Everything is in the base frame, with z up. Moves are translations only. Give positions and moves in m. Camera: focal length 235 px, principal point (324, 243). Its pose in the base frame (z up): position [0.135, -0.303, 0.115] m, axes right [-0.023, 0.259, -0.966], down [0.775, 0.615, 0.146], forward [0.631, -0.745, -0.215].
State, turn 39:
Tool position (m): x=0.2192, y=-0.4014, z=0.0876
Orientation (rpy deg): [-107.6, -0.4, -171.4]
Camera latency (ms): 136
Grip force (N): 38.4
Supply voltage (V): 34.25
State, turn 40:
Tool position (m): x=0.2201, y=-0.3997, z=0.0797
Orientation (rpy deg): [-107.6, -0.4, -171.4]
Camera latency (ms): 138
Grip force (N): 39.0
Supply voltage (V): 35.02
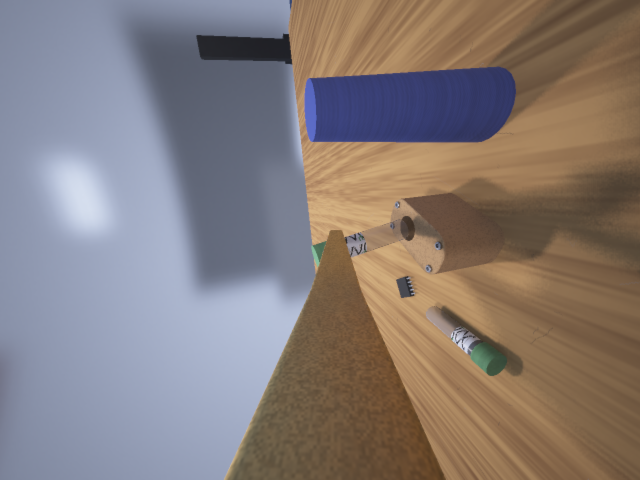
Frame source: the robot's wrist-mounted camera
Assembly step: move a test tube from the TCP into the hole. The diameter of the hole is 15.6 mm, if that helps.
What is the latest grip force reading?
39.0 N
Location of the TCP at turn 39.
x=0.2192, y=-0.4014, z=0.0876
